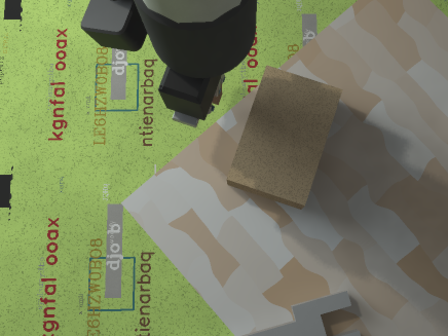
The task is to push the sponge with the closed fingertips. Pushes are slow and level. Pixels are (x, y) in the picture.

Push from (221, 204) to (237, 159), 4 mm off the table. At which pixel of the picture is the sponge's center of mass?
(284, 138)

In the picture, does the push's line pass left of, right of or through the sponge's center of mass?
Left of it

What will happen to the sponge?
It slides, and turns clockwise by about 15° (seen from above).
